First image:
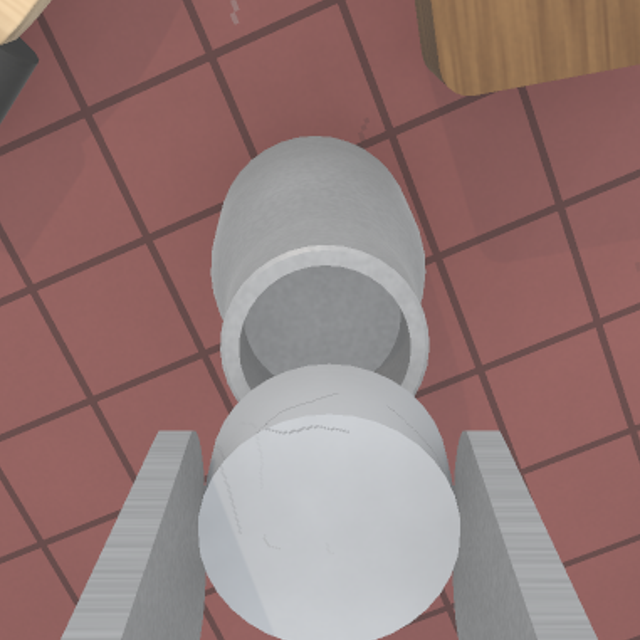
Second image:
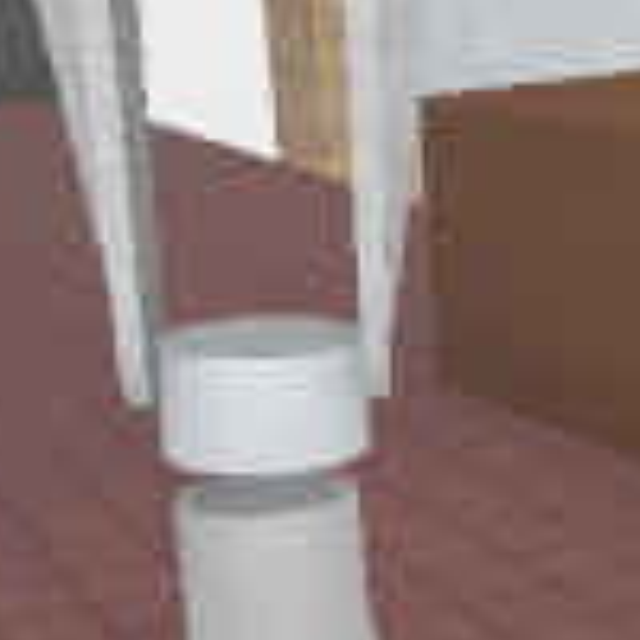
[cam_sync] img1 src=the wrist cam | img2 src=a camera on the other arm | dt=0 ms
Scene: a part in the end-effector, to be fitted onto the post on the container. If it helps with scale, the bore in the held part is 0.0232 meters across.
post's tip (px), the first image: [325, 350]
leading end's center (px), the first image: [329, 475]
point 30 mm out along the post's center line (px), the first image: [334, 461]
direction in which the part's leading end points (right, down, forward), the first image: [0.00, -0.45, 0.89]
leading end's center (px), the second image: [267, 449]
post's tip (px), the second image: [265, 490]
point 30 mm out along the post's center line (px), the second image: [240, 246]
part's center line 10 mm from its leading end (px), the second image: [262, 373]
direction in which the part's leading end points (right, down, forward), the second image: [0.02, 0.93, 0.38]
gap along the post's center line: 1 mm
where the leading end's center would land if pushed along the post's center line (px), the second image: [268, 459]
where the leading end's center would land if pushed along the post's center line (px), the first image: [328, 470]

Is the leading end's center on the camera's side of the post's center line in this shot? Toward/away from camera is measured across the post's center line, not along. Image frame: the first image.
no

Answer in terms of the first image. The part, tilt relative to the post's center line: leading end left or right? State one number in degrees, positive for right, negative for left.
+2
